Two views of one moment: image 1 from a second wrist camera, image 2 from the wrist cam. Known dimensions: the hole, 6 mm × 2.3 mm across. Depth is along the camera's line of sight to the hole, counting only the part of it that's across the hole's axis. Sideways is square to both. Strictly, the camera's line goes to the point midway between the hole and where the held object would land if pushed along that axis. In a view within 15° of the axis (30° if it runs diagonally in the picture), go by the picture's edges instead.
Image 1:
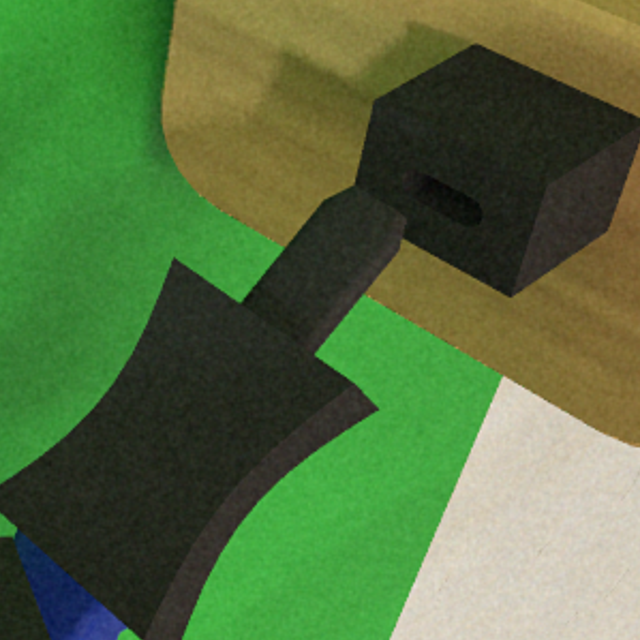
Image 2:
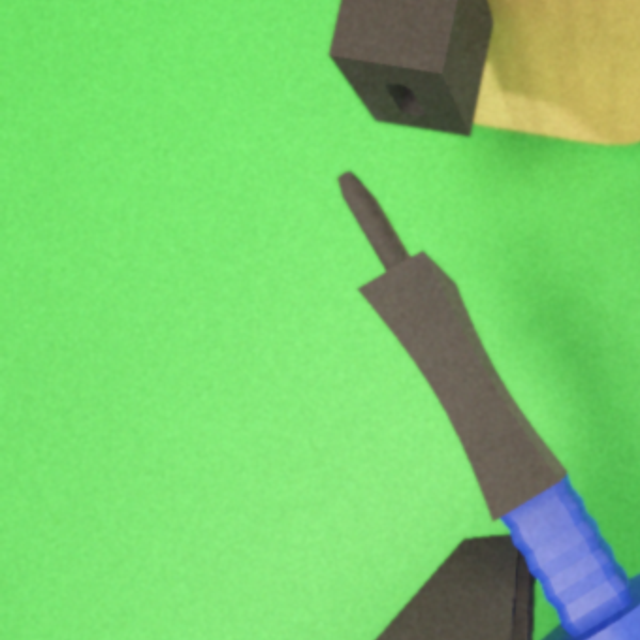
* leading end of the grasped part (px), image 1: [379, 202]
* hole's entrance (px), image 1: [441, 198]
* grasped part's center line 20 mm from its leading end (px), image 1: [177, 450]
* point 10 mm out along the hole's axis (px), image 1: [345, 257]
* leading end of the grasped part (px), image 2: [349, 180]
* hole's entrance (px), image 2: [405, 100]
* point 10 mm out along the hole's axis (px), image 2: [381, 213]
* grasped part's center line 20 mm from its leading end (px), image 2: [470, 386]
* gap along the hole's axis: 7.6 mm
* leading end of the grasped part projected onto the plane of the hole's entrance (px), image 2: [368, 94]
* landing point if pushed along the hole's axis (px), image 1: [452, 157]

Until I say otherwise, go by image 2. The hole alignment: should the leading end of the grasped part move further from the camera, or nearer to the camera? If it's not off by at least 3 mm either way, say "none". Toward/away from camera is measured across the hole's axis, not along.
none

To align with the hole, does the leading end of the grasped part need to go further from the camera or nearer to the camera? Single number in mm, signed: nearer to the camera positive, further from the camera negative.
1.1

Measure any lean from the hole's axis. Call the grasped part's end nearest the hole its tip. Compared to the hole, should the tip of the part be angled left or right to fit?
Right.

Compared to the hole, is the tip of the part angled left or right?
Left.

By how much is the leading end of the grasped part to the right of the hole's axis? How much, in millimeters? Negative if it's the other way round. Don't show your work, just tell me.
-3.0

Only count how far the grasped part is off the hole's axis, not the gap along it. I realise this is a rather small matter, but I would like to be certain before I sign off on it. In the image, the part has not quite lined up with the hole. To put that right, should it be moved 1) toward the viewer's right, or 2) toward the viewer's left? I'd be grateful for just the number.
1
